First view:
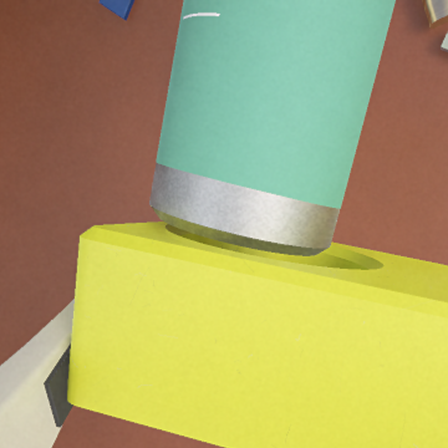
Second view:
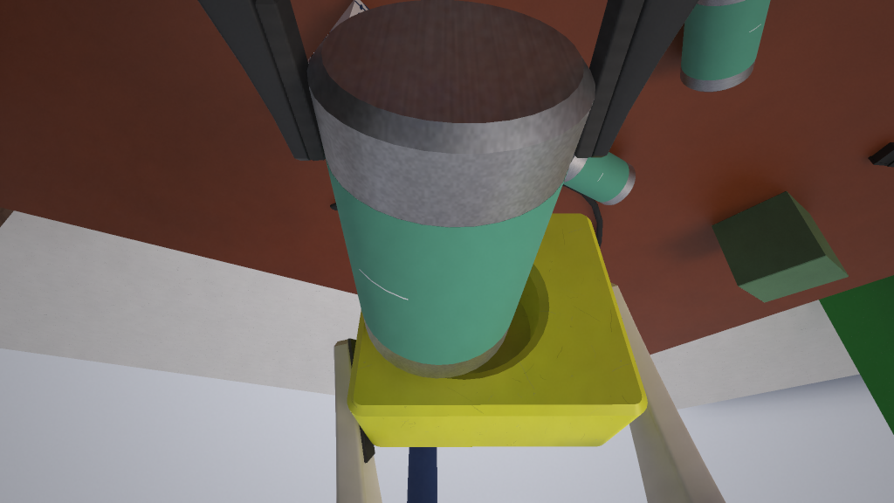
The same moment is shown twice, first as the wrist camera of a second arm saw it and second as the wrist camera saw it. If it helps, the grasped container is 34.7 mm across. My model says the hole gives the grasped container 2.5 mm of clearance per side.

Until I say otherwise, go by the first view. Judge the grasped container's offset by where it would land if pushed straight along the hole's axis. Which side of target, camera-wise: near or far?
Near.
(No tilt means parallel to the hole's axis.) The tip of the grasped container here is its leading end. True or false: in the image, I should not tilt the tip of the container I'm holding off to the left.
True
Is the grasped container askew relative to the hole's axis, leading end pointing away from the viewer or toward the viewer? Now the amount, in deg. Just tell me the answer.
1 degree away
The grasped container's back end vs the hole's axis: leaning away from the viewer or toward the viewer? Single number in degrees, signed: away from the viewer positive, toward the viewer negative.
-1
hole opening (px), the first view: [276, 243]
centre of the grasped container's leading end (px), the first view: [240, 233]
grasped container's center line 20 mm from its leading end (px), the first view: [263, 127]
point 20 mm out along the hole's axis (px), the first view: [294, 141]
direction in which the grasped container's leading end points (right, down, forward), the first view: [-0.24, 0.94, 0.23]
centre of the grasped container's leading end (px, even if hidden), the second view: [437, 311]
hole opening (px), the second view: [462, 294]
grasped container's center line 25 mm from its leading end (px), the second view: [441, 246]
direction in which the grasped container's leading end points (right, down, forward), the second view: [-0.05, 0.62, 0.78]
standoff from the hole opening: 1.1 mm
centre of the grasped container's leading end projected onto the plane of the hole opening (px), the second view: [437, 313]
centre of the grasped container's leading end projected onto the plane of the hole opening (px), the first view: [239, 239]
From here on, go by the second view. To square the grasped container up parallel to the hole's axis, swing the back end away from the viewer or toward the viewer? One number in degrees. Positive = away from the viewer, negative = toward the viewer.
0
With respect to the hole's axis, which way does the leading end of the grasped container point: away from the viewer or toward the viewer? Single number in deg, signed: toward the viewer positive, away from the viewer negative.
0
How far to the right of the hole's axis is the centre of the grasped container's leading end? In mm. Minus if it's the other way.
-6.2
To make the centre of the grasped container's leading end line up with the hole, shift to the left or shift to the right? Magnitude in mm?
6.2 mm right
